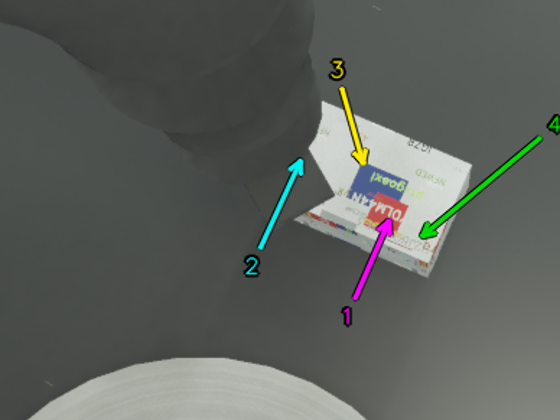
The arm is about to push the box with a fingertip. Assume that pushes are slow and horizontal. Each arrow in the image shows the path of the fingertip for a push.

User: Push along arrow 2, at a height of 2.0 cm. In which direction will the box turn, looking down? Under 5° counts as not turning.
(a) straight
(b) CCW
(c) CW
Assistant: c
